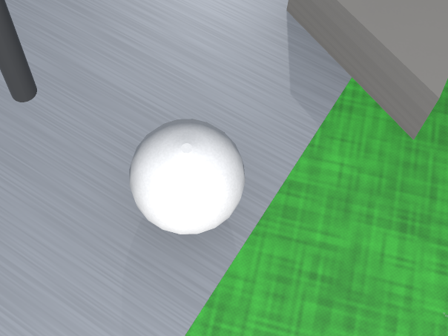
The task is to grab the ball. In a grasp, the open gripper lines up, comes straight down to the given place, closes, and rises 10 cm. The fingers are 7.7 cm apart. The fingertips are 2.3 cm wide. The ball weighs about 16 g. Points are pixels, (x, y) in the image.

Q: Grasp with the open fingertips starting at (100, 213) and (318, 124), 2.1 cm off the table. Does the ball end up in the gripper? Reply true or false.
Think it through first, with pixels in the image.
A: Way in: clear.
The fingers overlap it by 1.6 cm from their tips.
Width at the pads: 3.5 cm
Once gripped, the pads press on it about 10° from head-on.
Weight: about 16 g
Center of mass: (186, 176), 0.2 cm horizontally from the middle of where it's gripped
The pads can hold that.
Answer: true
